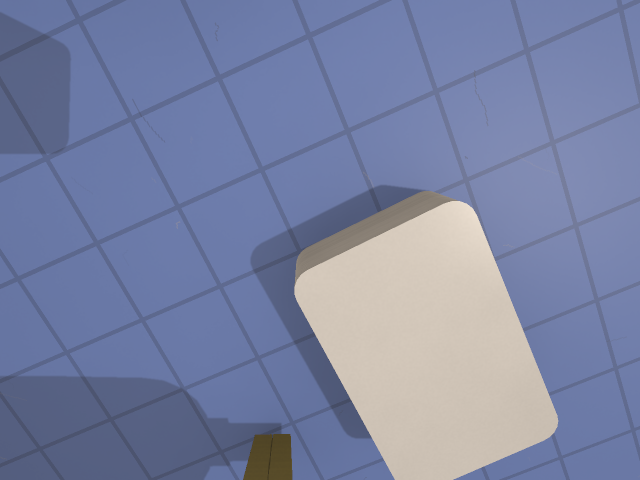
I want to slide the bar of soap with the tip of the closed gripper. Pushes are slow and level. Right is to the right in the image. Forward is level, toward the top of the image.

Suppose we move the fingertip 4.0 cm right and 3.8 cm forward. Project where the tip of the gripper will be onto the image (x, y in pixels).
(396, 347)

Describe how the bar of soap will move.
It slides along with almost no turn.
